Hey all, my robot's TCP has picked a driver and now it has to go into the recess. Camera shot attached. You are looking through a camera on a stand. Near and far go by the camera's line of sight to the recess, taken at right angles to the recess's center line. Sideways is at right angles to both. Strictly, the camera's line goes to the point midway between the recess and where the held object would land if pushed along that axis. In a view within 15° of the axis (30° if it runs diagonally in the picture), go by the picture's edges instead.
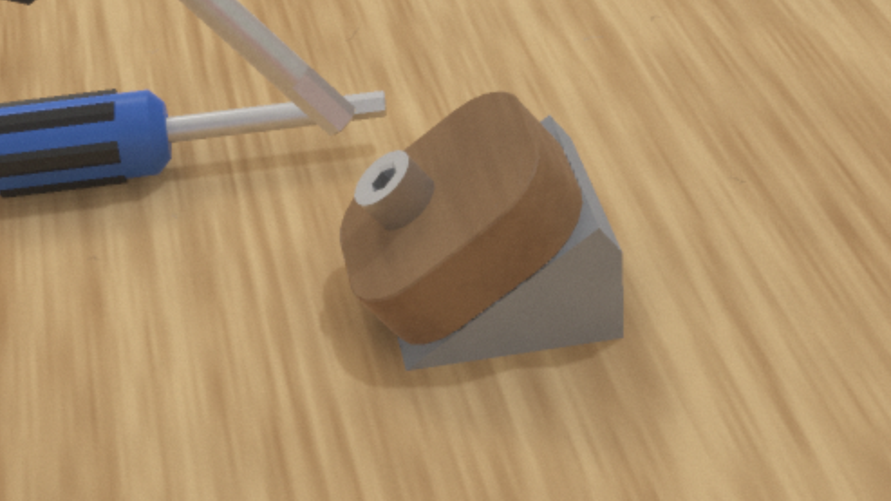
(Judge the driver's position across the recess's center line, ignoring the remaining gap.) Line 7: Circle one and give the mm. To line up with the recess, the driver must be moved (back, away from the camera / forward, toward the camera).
Back, away from the camera, 58.5 mm
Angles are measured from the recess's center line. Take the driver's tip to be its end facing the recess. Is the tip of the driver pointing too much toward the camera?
Yes
